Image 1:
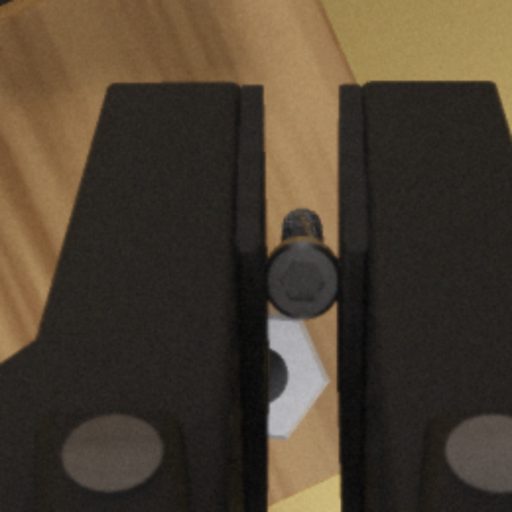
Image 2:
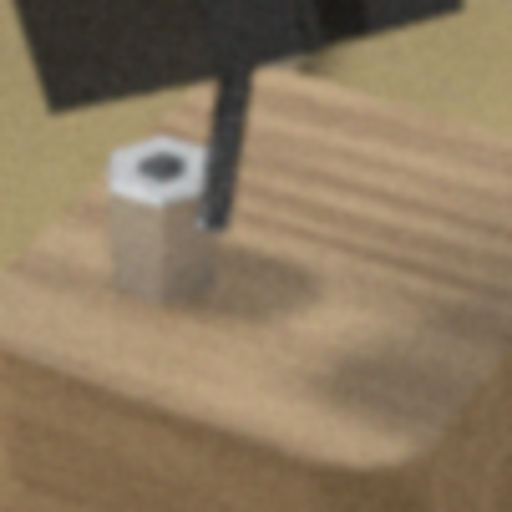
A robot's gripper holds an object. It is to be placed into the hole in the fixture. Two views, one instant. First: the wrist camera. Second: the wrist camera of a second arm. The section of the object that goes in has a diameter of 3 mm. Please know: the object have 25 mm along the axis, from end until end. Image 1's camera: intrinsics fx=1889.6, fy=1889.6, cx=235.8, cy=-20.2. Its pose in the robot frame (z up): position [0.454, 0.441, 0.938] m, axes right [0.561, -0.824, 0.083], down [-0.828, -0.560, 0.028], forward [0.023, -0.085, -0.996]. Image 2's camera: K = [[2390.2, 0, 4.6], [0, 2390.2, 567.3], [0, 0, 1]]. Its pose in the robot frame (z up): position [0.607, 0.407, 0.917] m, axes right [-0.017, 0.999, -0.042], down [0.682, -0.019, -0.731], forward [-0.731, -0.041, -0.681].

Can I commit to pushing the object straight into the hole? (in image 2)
No. Swing the object's back end 7° to the left and 2° toward the viewer, pivoting on its leading end. Shift the object 4.2 mm to the left and 10.6 mm away from the viewer. Then push it straight in.
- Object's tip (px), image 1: (302,227)
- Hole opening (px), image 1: (258,376)
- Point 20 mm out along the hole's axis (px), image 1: (289,452)
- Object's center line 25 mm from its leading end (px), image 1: (302,281)
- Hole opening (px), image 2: (163,167)
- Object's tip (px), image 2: (212,226)
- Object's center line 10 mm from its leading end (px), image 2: (229,118)
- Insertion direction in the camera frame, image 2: [0.04, 0.73, 0.68]
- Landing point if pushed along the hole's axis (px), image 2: (212,239)
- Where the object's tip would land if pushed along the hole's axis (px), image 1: (300,224)
